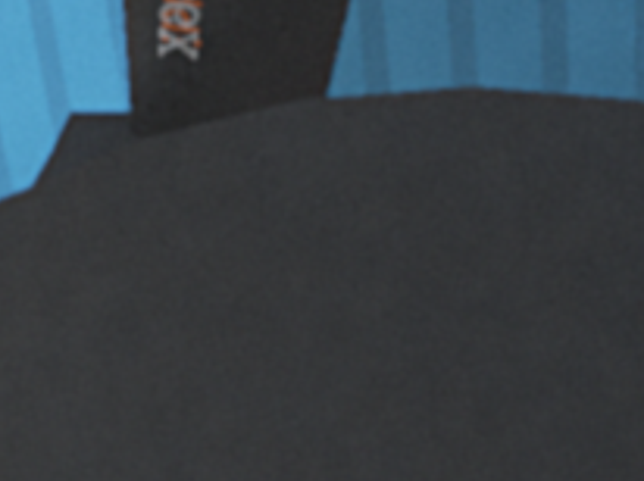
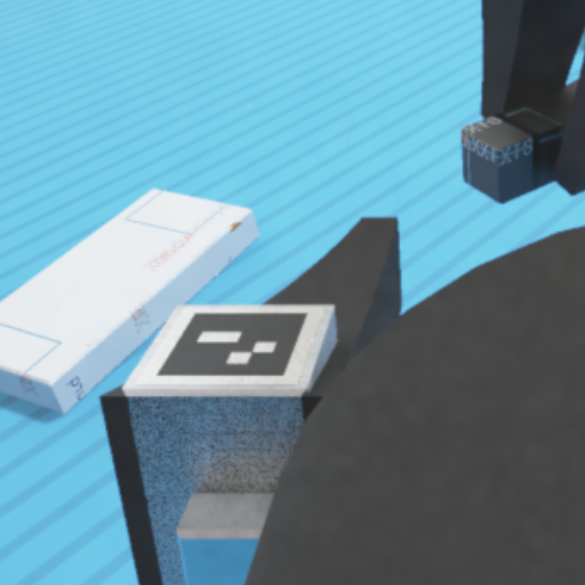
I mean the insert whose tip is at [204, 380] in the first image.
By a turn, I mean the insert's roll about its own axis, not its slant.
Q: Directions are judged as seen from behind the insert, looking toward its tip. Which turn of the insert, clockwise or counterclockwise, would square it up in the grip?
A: counterclockwise
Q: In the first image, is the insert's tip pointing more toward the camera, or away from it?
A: away
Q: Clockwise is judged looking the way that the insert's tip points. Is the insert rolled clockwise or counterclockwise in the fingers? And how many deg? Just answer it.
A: clockwise, 16°
